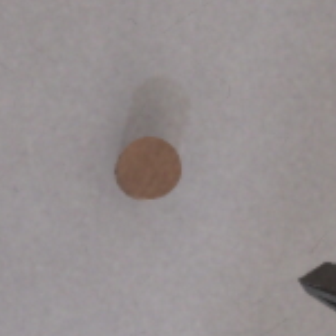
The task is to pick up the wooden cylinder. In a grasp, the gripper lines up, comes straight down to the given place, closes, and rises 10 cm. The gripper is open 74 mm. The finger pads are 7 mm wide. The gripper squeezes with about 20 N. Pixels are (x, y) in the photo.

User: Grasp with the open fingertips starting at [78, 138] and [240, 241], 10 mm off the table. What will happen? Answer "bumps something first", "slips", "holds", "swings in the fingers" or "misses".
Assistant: holds
